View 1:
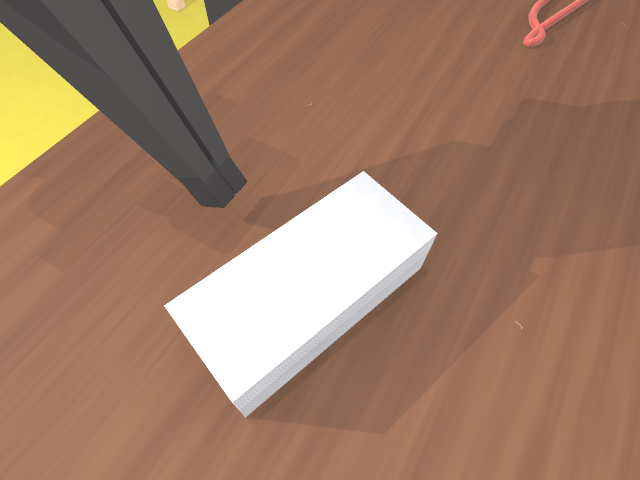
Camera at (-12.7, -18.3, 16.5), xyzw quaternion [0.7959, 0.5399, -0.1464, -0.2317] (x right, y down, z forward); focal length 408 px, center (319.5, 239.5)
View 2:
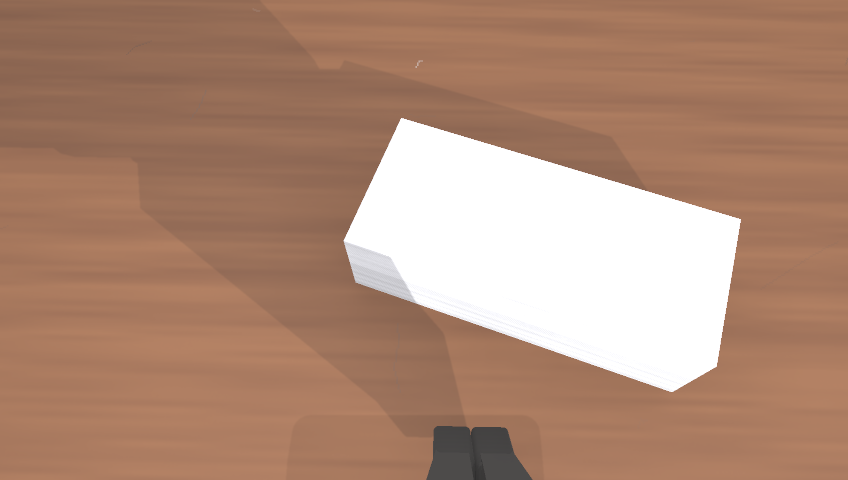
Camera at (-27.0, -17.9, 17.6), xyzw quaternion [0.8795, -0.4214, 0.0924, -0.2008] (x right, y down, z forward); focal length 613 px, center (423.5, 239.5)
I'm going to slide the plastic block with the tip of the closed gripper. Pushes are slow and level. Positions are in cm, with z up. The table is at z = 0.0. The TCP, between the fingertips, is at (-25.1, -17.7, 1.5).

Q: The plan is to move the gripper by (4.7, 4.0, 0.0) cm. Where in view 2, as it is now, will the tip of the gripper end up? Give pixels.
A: (457, 238)

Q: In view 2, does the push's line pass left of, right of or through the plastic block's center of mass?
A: Left of it

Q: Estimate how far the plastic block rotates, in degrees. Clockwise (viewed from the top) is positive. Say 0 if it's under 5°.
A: 29
